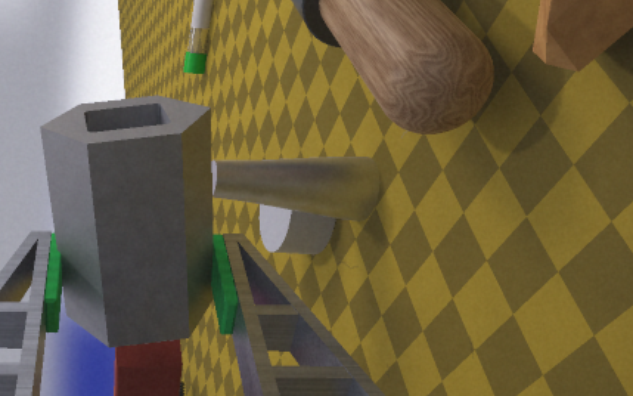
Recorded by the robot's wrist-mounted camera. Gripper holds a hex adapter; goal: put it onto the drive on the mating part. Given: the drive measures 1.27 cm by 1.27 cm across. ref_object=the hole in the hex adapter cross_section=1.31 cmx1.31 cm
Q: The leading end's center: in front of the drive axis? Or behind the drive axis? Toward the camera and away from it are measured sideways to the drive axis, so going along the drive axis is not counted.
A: In front
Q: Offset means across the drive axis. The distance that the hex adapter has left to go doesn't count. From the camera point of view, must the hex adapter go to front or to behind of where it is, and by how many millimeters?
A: To behind, 0.8 mm
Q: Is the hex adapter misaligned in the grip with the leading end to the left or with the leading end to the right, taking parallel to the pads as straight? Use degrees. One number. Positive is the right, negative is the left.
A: 6
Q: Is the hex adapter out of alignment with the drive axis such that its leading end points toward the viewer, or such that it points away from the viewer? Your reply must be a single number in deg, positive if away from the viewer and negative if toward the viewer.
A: -10
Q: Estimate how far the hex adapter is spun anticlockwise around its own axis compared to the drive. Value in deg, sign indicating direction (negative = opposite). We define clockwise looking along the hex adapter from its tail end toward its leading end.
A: 5
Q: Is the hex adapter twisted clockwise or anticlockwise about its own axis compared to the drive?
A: Anticlockwise
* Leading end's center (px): [140, 307]
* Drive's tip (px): [148, 343]
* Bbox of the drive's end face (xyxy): [115, 321, 183, 367]
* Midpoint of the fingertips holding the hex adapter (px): [136, 248]
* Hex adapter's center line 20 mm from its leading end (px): [132, 209]
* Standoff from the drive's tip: 9.8 mm
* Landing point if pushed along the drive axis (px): [138, 345]
